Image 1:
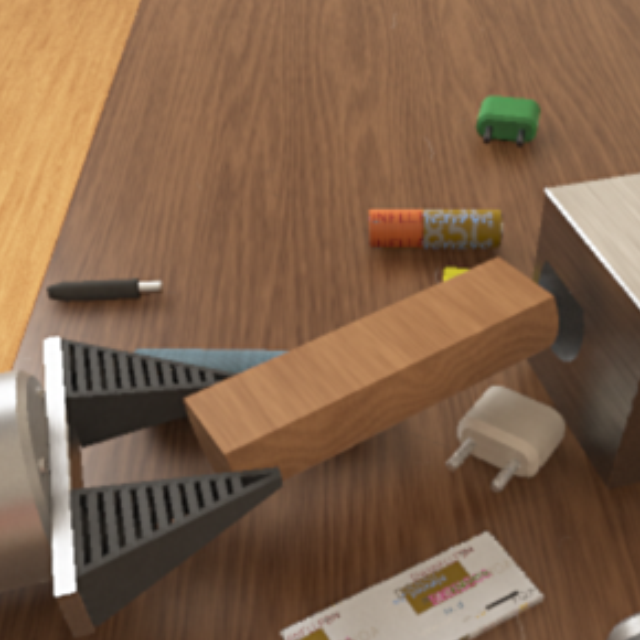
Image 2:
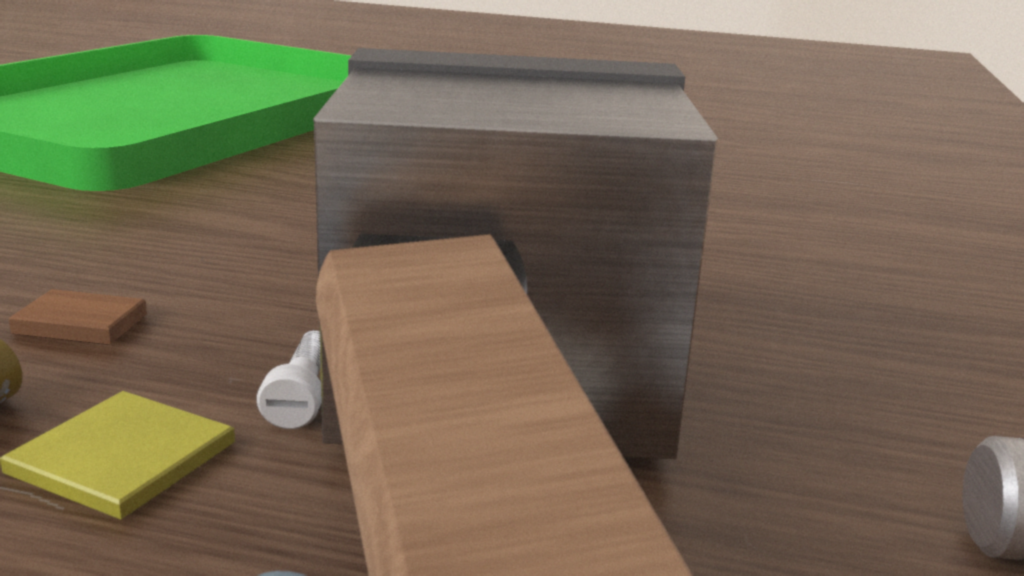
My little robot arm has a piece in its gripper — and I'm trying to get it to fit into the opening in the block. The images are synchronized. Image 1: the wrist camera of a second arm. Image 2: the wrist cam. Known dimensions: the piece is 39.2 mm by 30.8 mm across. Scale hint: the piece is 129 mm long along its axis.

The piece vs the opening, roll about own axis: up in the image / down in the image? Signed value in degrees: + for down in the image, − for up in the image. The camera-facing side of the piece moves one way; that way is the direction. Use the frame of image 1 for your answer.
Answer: -3
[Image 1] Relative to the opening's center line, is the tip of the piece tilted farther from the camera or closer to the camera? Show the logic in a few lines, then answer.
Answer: If it were straight, the piece would be seen about 68° from end-on
It's seen about 59° from end-on
Its rear end leans 68 - 59 = 9° closer to the camera, so its tip points farther from the camera
Answer: farther
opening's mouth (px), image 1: (559, 309)
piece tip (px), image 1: (524, 301)
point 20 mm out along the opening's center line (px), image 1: (510, 318)
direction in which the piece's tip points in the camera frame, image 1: [0.84, -0.45, 0.31]
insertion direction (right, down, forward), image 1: [0.95, -0.22, 0.20]
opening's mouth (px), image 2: (435, 286)
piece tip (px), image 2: (413, 292)
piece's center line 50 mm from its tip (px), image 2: (466, 432)
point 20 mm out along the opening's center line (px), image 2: (428, 324)
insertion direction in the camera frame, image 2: [0.01, -0.38, 0.92]
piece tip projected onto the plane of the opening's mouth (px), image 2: (419, 268)
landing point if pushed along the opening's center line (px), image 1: (557, 294)
